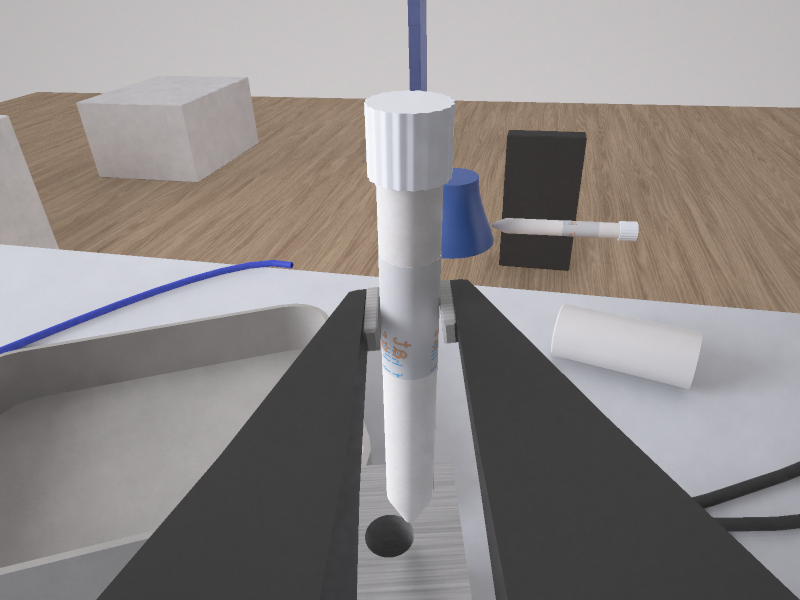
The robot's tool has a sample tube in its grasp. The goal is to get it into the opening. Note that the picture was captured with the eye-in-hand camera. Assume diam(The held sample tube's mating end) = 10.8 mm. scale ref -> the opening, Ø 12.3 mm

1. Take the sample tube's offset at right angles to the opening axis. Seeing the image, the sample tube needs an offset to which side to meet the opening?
The left

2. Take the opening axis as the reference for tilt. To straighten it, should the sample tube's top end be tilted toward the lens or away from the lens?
Away from the lens, 2 degrees.

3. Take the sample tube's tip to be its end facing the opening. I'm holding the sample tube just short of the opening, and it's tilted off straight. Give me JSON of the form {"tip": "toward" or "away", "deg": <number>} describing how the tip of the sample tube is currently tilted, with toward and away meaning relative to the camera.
{"tip": "away", "deg": 2}
